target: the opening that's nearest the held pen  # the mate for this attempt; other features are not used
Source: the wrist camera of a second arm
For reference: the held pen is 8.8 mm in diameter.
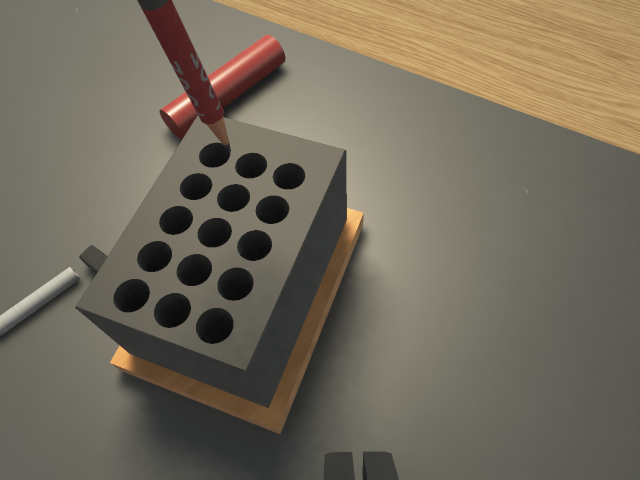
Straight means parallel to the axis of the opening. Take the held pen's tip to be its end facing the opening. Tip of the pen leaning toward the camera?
Yes
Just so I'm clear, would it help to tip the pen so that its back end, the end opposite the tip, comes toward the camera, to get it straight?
Yes
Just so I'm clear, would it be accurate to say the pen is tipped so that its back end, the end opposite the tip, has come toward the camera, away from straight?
No
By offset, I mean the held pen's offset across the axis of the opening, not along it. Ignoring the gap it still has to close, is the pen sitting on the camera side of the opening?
Yes
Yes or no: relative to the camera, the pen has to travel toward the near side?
No
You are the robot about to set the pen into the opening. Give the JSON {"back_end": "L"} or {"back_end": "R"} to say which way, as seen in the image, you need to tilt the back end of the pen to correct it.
{"back_end": "R"}
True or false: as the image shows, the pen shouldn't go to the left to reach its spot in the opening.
False
